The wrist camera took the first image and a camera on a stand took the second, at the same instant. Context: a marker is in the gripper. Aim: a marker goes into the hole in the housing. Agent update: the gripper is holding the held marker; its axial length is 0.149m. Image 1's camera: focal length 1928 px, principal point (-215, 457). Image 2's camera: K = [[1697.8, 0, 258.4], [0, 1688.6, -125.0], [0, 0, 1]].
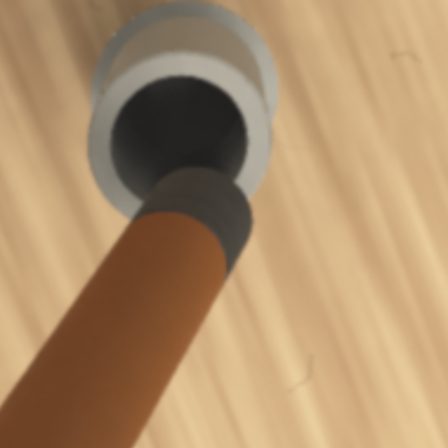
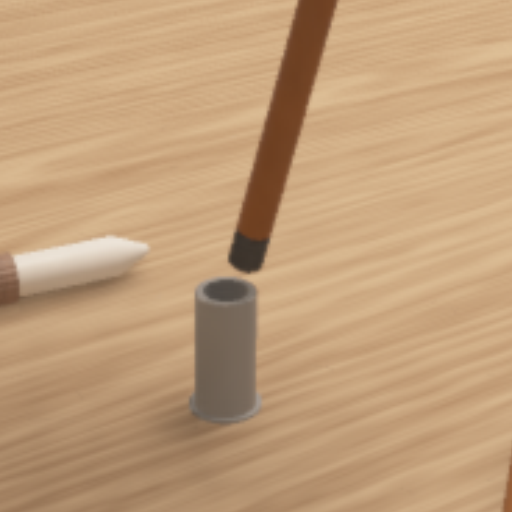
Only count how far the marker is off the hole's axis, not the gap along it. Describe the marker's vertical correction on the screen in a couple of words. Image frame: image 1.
Move it up
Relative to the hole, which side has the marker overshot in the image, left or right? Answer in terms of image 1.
Right
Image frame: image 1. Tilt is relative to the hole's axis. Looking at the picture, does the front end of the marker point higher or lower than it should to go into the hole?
higher
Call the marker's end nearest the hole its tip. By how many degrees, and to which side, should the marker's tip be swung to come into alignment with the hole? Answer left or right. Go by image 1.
12 degrees, left
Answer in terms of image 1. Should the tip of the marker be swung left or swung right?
It should be swung left.
